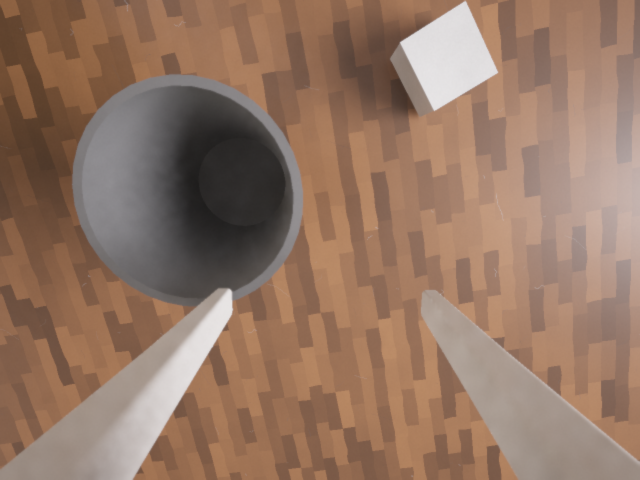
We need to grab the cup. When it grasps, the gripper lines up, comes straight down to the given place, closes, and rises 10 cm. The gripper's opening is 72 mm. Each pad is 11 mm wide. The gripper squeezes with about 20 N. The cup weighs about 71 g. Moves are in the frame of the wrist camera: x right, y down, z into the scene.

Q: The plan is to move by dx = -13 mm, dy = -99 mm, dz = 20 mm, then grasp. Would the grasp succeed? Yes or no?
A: No

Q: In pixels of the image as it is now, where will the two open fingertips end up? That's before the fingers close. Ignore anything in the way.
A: (212, 67) and (378, 66)

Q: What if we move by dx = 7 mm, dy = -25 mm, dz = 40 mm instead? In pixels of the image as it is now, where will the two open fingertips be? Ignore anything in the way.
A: (265, 236) and (412, 237)

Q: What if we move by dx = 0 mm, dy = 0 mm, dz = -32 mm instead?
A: (205, 319) and (452, 321)

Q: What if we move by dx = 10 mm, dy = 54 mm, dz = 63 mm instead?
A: (276, 378) and (406, 379)

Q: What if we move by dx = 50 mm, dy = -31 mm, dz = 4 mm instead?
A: (360, 219) and (546, 220)
